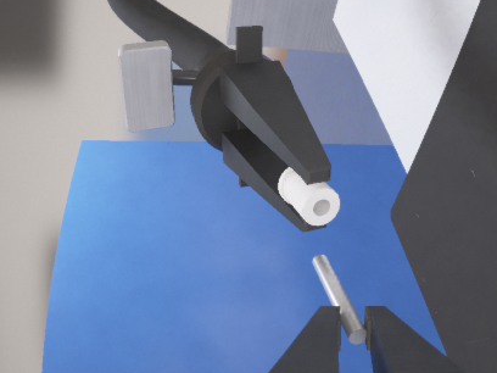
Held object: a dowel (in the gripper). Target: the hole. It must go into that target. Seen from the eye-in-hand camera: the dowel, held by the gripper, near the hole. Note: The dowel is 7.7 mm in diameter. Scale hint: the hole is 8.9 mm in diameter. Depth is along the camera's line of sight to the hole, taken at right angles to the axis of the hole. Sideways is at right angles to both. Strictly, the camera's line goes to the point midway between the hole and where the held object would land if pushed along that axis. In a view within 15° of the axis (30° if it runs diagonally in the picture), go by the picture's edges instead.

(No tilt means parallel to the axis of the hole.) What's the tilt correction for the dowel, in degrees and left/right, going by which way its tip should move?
6° left
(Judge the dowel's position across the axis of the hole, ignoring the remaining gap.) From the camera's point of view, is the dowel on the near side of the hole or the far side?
The far side.
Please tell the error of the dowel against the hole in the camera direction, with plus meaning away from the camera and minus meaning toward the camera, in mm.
+24.2 mm
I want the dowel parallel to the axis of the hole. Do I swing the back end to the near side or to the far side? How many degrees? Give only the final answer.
9° to the far side
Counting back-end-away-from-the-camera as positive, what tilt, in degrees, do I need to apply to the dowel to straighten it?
9 degrees
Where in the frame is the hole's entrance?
[321, 207]
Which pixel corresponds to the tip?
[319, 261]
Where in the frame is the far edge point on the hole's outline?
[326, 213]
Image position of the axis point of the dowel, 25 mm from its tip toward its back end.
[333, 288]
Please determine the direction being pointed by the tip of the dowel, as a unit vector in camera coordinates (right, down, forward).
[-0.27, -0.30, 0.92]
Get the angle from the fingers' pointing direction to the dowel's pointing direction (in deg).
22
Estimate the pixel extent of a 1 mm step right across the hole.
2.1
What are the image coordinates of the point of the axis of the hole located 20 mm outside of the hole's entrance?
[340, 227]
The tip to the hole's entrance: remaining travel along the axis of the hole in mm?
1.1 mm
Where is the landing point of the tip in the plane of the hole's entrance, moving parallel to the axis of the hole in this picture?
[319, 260]
